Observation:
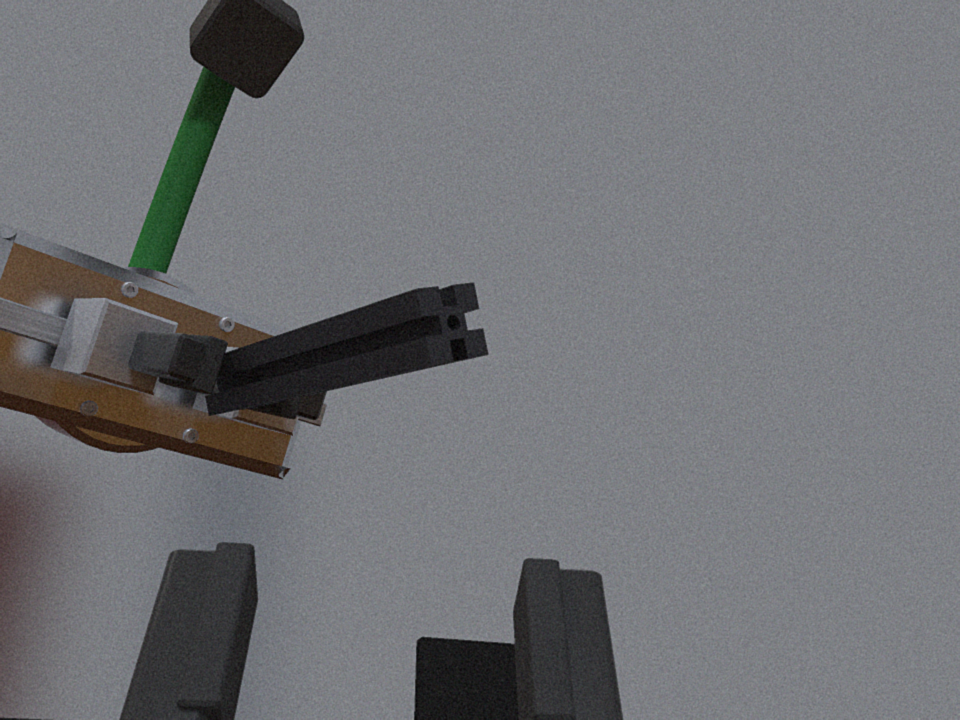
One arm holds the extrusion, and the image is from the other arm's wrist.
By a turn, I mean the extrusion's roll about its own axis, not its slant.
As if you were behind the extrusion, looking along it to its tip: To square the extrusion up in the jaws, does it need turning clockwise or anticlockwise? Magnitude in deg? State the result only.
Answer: 26 deg anticlockwise

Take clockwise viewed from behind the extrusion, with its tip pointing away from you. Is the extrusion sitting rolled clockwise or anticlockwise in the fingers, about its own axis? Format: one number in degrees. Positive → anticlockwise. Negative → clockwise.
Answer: -26

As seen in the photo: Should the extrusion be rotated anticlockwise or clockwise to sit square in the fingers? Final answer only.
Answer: clockwise

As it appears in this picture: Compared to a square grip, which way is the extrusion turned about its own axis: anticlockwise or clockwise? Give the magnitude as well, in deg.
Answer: 26 deg anticlockwise
